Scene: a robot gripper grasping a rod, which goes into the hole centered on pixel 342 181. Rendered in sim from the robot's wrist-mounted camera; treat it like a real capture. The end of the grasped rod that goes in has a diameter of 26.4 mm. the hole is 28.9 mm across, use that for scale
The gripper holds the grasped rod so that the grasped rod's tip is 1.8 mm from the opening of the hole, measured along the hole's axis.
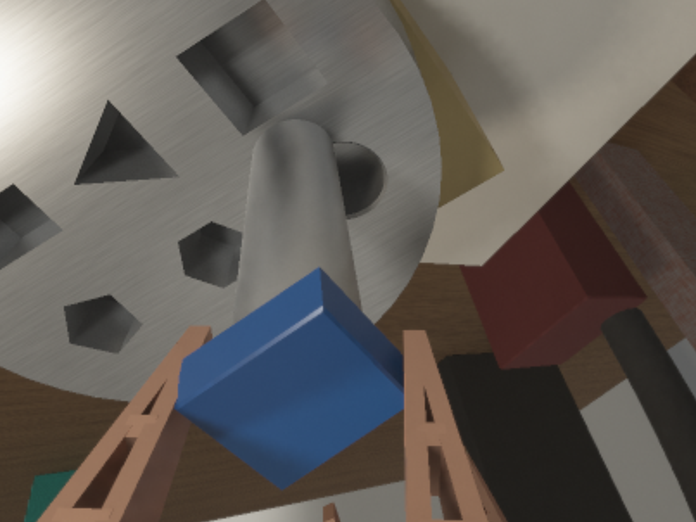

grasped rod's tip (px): (294, 155)
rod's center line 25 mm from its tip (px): (295, 204)
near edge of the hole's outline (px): (346, 144)
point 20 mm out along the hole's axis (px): (341, 222)
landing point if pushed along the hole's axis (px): (294, 152)
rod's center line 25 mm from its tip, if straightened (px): (284, 206)

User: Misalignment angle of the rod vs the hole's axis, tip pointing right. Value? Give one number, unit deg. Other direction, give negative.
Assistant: -7

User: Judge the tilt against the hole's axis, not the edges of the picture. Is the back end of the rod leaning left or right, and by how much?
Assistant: Right, 7°

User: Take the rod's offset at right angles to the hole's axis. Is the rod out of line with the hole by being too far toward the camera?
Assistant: Yes

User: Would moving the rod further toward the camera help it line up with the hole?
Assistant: No

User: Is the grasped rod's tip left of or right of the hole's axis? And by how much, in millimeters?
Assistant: 16.7 mm left

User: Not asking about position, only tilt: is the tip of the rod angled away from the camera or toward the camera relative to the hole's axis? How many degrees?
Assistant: 1° away
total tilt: 7°
